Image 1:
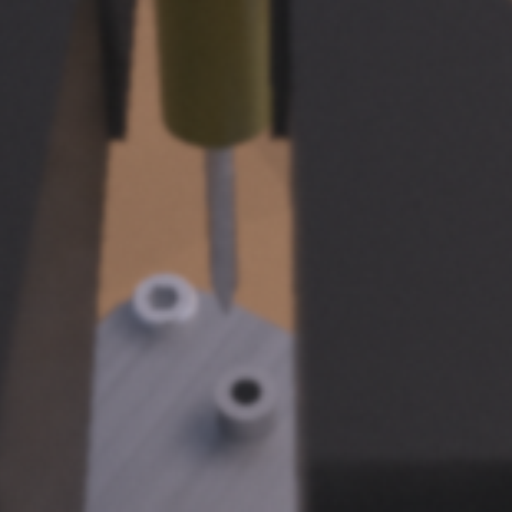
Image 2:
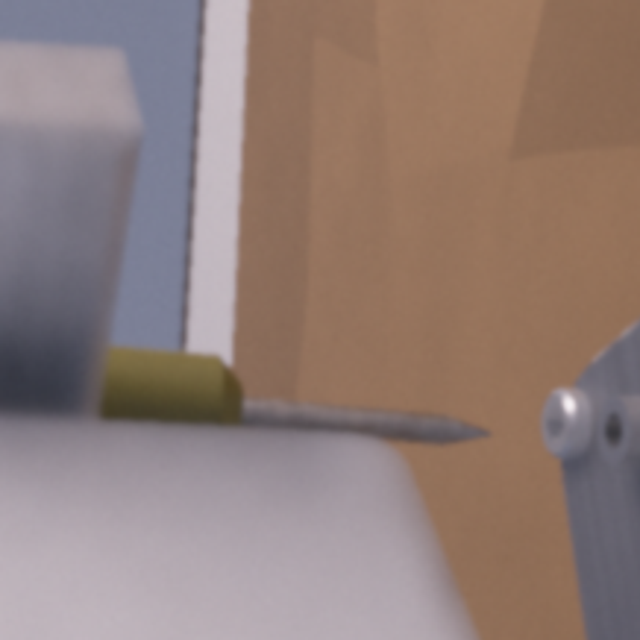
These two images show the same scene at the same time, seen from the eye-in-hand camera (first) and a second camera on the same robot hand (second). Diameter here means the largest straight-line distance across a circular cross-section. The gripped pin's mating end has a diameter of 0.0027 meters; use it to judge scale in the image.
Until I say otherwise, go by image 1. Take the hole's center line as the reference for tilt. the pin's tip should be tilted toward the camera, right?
no

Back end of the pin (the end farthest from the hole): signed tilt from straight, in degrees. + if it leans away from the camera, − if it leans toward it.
6°

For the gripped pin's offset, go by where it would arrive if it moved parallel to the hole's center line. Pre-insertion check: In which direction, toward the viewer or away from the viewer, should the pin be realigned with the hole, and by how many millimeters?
Toward the viewer, 1 mm

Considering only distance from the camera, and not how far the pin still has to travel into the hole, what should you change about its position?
Move it closer to the camera

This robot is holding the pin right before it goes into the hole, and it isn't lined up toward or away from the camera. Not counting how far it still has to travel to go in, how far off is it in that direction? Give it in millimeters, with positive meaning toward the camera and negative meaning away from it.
-1 mm

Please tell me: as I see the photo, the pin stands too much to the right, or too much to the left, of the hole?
Too much to the left

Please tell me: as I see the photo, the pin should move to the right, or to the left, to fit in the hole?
To the right
